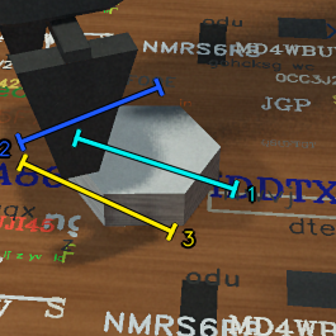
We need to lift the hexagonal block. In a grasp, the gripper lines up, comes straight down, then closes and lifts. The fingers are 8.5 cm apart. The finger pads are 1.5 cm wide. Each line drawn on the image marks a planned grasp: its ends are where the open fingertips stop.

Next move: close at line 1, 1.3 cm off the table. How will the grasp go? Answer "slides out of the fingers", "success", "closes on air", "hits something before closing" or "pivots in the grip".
success
